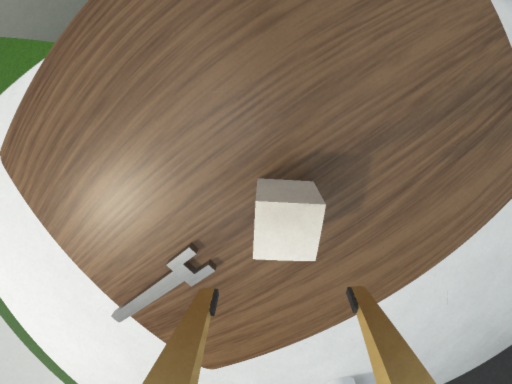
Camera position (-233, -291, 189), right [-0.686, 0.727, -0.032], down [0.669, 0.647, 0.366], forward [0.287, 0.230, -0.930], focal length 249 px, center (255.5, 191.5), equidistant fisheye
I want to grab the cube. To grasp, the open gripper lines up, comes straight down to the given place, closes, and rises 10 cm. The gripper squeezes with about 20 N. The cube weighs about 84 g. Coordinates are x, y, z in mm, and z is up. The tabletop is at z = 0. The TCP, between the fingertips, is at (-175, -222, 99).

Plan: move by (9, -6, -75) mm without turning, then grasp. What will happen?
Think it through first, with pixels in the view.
Open fingertips: (221, 224) and (306, 224)
Their height above the table: 24 mm
Way in: a finger hits the cube at (311, 236).
Answer: A finger hits the cube on the way in.

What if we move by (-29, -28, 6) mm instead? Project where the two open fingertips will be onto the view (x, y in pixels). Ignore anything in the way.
(206, 228) and (365, 227)

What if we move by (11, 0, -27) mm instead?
(214, 269) and (320, 269)

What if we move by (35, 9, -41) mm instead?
(207, 281) and (298, 283)

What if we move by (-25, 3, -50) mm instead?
(259, 218) and (357, 217)

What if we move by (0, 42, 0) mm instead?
(276, 327) and (381, 318)

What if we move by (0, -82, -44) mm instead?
(131, 160) and (234, 157)

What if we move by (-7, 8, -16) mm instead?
(242, 273) and (357, 270)
